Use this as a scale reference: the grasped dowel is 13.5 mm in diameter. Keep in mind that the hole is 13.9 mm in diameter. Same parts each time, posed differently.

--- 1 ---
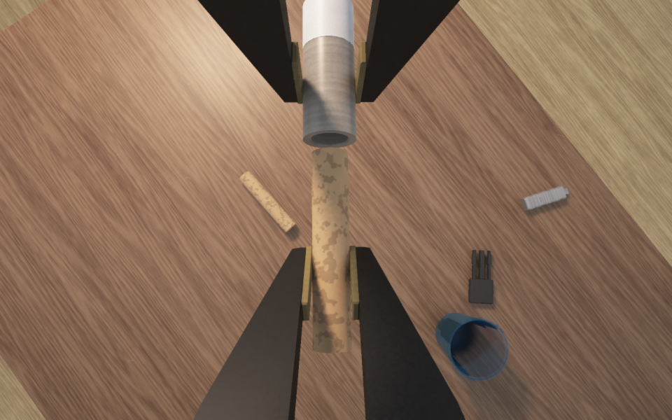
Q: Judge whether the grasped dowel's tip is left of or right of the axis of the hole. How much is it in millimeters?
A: 0.0 mm
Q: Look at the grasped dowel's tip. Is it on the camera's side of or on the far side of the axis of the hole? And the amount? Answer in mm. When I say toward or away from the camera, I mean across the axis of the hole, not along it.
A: 0.0 mm
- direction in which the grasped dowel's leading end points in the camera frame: [-0.01, -0.99, 0.16]

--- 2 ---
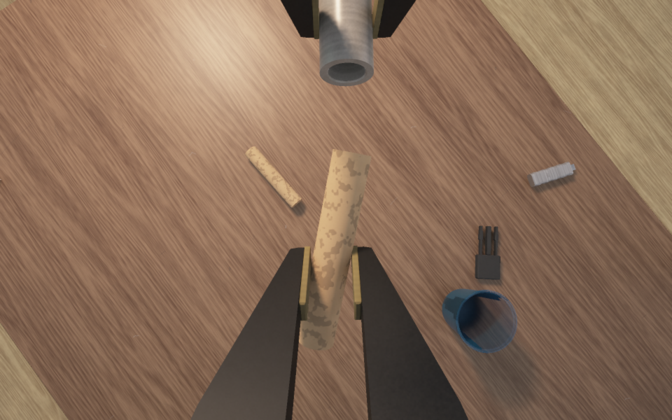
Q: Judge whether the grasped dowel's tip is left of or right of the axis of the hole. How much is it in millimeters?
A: right, 1.4 mm
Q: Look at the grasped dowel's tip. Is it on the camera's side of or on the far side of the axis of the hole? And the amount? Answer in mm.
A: camera's side, 5.2 mm
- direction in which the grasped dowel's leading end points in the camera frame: [0.19, -0.97, -0.14]

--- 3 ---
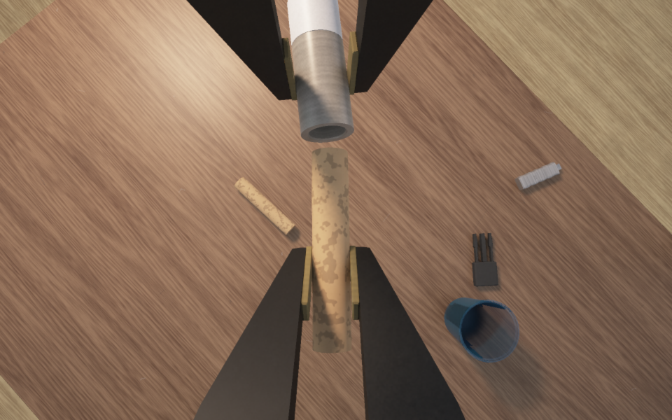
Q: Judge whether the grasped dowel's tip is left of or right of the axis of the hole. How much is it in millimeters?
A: 0.0 mm
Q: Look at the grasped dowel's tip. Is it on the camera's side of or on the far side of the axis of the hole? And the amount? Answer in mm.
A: far side, 0.2 mm
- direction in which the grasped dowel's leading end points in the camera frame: [-0.01, -0.99, 0.16]
